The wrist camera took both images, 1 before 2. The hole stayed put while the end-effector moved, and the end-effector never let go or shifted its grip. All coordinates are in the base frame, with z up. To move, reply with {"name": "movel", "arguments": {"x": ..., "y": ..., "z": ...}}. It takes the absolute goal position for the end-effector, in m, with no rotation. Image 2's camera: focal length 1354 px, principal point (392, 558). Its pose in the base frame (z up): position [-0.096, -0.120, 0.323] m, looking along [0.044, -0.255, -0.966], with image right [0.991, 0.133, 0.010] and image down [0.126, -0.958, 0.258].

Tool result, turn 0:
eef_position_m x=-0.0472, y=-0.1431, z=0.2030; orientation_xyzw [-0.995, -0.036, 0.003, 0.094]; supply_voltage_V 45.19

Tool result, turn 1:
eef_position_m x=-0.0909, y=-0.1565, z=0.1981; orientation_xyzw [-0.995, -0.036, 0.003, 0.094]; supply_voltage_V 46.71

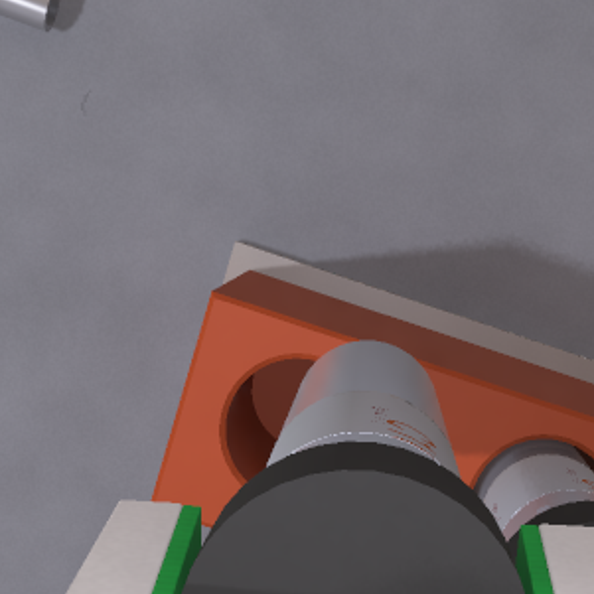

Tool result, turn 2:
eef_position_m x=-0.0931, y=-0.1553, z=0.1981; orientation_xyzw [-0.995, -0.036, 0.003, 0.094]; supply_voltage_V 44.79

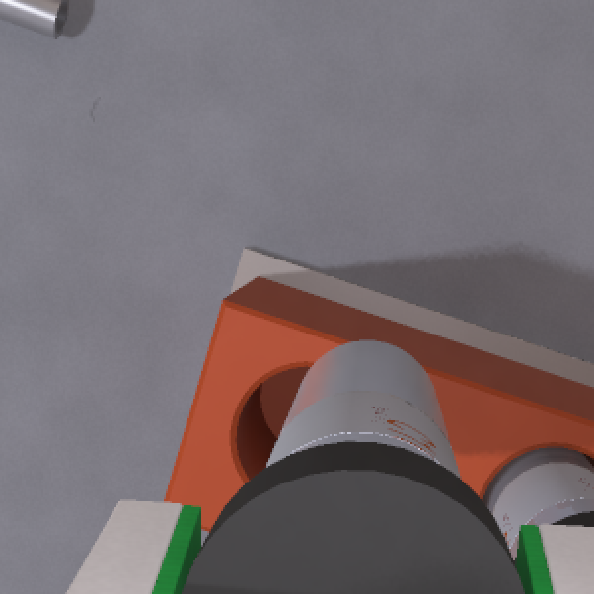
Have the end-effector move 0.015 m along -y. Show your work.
Now at x=-0.0931, y=-0.1553, z=0.1981
Move by x=0.0000, y=-0.0150, z=0.0000
x: -0.0931 + 0.0000 = -0.0931
y: -0.1553 - 0.0150 = -0.1703
z: 0.1981 + 0.0000 = 0.1981
=> {"name": "movel", "arguments": {"x": -0.0931, "y": -0.1703, "z": 0.1981}}
